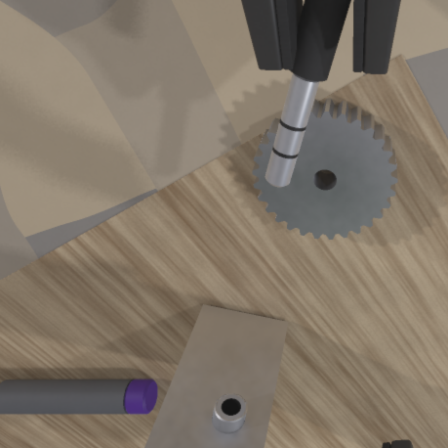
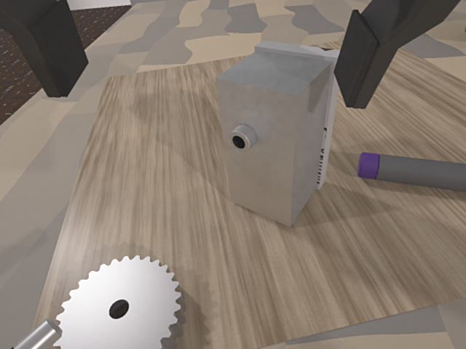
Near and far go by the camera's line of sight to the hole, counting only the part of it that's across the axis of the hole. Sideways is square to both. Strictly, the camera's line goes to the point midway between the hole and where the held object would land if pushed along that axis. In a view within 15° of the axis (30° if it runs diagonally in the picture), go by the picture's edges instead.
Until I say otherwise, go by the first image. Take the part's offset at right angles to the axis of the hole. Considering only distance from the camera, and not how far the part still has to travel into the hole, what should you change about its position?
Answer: Move it closer to the camera

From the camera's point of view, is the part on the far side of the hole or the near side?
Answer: The far side

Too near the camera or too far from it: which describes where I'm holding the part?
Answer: Too far from it.

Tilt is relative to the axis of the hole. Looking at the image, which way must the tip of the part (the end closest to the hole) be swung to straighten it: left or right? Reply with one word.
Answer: right

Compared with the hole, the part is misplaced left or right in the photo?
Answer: Left

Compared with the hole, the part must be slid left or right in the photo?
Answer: Right

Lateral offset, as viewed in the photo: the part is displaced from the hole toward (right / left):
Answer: Left
